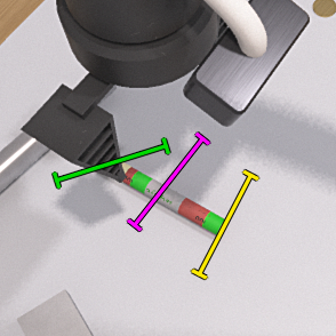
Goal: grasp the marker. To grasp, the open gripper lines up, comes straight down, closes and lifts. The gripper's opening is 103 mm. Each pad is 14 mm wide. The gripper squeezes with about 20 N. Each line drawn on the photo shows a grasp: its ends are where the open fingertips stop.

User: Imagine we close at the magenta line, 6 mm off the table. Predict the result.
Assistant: It's held firmly, and lifts cleanly.
